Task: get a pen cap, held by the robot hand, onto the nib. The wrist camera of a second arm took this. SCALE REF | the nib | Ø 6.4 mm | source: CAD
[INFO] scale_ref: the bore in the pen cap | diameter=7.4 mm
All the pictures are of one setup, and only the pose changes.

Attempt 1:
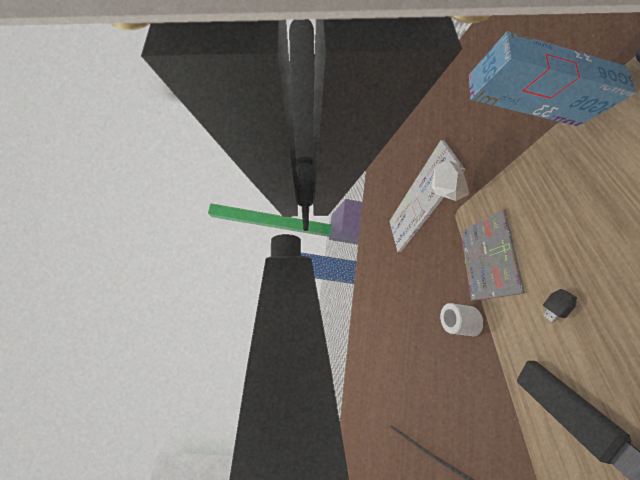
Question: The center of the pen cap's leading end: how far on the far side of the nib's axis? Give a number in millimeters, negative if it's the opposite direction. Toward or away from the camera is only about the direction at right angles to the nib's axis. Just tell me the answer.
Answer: 3.9
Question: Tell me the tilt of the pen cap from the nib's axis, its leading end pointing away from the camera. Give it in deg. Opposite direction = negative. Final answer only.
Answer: 1.1
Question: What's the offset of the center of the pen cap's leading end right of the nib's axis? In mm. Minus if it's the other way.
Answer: -7.3
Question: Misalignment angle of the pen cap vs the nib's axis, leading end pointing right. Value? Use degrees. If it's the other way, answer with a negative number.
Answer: -0.1
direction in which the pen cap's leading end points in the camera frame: [-0.02, -0.94, 0.33]

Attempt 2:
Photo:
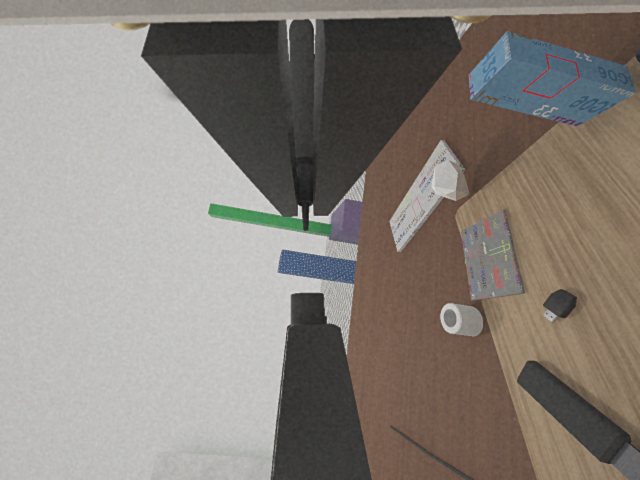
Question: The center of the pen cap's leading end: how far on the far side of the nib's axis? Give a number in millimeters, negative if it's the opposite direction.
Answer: 0.0
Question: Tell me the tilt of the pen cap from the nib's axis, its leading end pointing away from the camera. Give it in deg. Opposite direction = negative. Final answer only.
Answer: 0.0
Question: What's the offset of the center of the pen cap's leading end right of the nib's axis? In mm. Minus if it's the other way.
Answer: 0.0
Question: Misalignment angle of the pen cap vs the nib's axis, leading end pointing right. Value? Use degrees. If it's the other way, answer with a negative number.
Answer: 0.0
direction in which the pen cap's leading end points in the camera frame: [-0.02, -0.95, 0.31]

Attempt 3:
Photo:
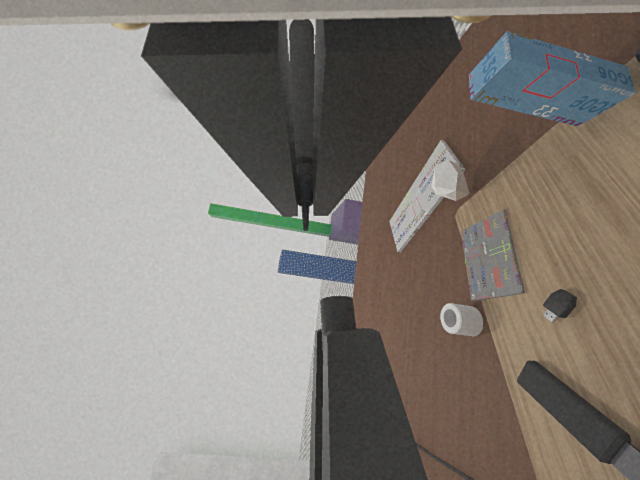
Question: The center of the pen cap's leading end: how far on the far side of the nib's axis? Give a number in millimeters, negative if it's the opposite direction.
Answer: 3.3
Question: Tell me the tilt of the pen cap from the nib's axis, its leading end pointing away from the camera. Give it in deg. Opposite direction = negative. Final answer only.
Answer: 8.2
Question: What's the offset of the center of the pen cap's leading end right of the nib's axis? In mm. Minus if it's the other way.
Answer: 9.6
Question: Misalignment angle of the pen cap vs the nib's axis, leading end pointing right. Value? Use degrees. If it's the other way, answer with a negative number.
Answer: -1.0
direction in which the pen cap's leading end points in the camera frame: [-0.03, -0.90, 0.44]

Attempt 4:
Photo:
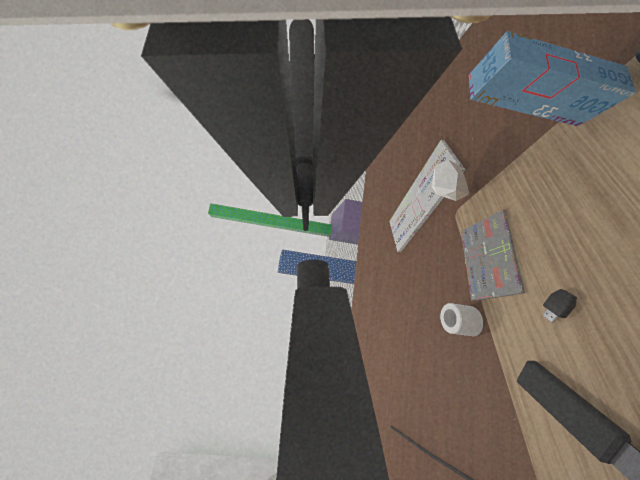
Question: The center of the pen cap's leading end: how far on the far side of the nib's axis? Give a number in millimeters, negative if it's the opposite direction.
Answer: 1.4
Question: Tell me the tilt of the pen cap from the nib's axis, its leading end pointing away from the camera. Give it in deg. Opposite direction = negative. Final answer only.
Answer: 7.5
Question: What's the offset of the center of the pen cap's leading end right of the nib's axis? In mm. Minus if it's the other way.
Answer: 2.0
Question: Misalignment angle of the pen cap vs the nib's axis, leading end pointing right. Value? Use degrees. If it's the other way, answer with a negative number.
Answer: -1.2
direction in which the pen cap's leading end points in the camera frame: [-0.04, -0.90, 0.43]

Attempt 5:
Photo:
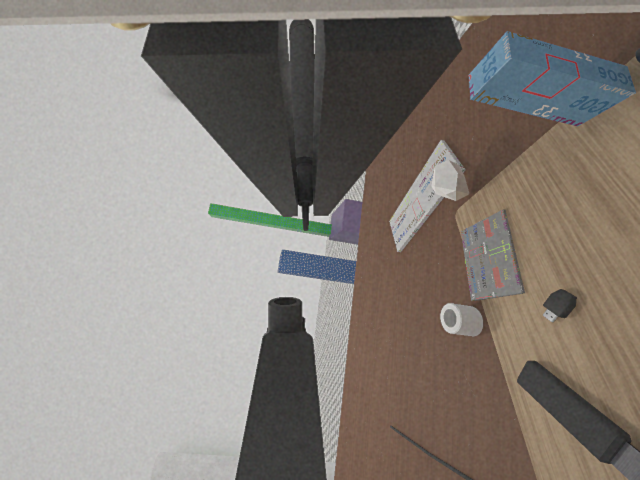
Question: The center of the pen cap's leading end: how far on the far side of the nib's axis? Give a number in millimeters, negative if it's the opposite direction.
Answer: -0.4
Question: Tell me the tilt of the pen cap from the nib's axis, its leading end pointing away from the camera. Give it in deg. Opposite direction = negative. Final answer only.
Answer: -20.9
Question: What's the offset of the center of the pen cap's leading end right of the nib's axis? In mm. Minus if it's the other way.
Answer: -7.2
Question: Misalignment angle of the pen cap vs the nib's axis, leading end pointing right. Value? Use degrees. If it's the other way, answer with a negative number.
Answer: 0.7
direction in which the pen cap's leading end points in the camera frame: [0.01, -1.00, -0.05]

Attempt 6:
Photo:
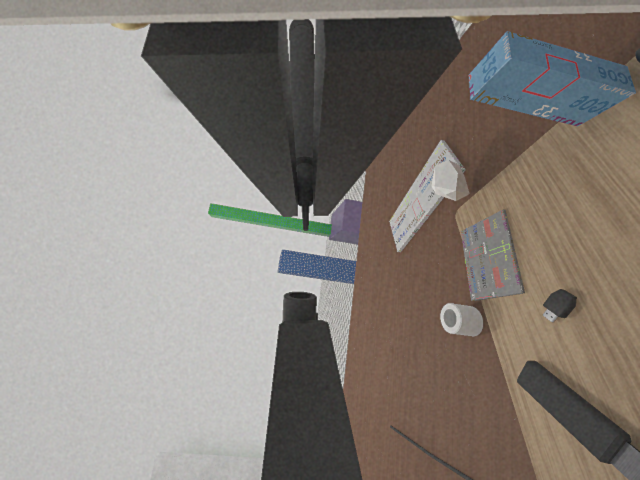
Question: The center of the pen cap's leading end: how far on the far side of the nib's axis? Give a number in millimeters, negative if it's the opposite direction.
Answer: -0.2
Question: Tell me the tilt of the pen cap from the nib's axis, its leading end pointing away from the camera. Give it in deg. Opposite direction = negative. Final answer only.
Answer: -20.0
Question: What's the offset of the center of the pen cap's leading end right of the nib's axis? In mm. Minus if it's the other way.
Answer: -2.3
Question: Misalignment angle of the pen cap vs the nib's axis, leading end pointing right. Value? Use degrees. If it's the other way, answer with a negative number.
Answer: 3.9
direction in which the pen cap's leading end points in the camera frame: [0.05, -1.00, -0.03]

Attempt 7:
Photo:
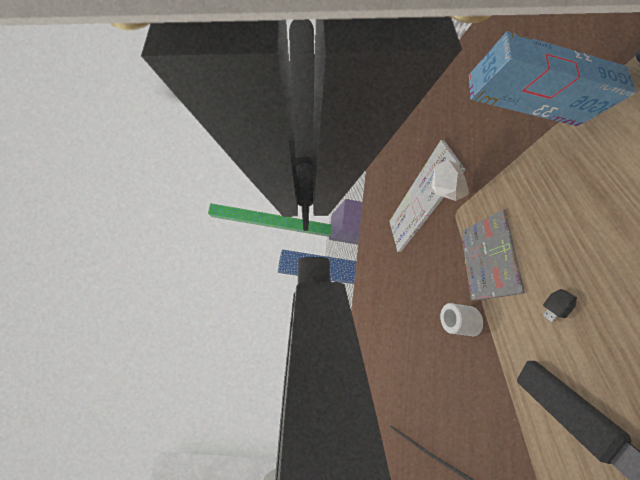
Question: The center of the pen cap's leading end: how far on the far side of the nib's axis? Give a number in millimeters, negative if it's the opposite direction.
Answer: 0.3
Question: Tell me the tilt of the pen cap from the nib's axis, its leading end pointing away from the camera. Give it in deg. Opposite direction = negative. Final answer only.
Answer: -5.0
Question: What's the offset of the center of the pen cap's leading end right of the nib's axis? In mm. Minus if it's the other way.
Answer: 2.5
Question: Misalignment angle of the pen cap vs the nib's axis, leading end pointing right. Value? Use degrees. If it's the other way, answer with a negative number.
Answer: 1.1
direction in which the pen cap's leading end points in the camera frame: [0.00, -0.97, 0.23]

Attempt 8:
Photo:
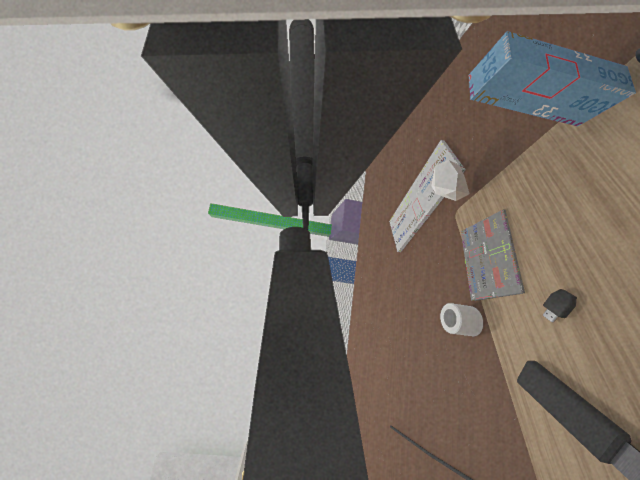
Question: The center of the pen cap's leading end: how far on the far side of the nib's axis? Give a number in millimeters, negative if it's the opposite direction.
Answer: -0.2
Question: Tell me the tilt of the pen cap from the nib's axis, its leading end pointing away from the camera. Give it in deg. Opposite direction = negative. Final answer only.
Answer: 11.2
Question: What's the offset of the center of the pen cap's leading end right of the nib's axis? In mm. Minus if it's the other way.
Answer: -3.9
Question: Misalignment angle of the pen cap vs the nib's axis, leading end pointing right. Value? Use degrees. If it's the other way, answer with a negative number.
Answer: -1.0
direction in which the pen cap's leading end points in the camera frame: [-0.04, -0.87, 0.49]
